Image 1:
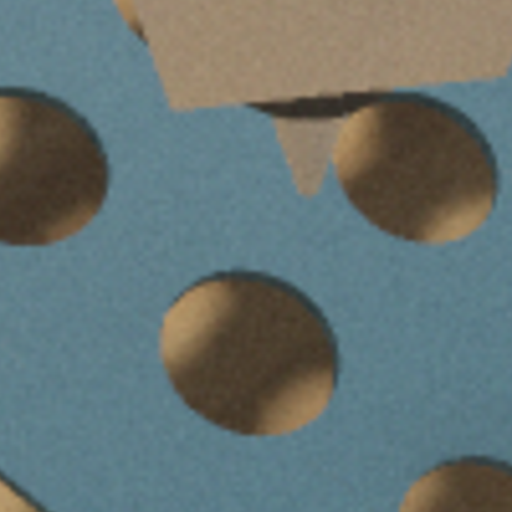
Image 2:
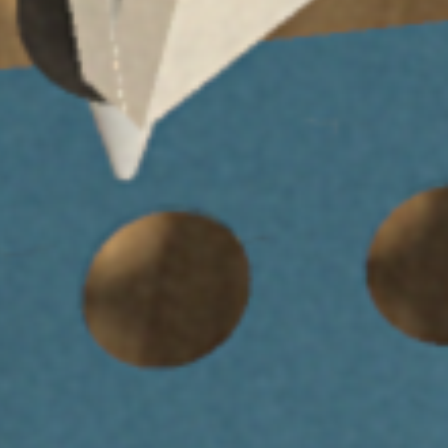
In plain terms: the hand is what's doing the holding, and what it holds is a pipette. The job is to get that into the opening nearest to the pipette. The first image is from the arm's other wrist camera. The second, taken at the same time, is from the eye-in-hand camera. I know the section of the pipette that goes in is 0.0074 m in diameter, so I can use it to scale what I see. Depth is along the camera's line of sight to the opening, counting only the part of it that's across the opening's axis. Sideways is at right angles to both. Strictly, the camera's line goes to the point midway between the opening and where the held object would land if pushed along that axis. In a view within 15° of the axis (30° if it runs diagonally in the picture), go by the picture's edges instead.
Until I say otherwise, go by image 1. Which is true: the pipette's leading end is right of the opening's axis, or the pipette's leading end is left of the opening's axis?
left

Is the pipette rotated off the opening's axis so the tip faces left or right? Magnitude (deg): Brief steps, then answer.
Tip at (308, 186)
10 mm back along its center line: (308, 99)
If it were straight, that would be at (351, 105)
The difference has a component of 40.9 px left
At about 16.58 px/mm, that's 40.9 / 16.58 = 2.5 mm
Its tail end leans asin(2.5 / 10) = 14° that way, so its tip points right
So: right, 14°

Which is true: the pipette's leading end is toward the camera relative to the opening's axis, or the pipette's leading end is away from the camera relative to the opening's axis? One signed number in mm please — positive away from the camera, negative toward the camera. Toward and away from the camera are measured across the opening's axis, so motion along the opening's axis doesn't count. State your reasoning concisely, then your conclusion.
Image 1: tip at (308, 186), opening at (251, 351)
Image 2: tip at (124, 169), opening at (164, 285)
Let g be the gap along the axis, d the offset away from image 1's camera, and s the offset to the right in image 1
s ≈ -1.9 mm
In image 1 it looks 11.0 mm out along the axis: 0.49 g + 0.87 d + 0.01 s = 11.0
In image 2 it looks 7.9 mm out along the axis: 0.41 g - 0.88 d + 0.26 s = 7.9
Solving: g = 21.6 mm, d = 0.5 mm
So: +0.5
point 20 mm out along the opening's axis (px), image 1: (324, 219)
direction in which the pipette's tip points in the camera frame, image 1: [0.00, 0.45, 0.89]
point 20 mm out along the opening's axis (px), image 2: (102, 181)
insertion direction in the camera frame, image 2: [0.22, 0.32, 0.92]
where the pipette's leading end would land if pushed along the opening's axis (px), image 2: (190, 284)
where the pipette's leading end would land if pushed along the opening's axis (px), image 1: (230, 334)
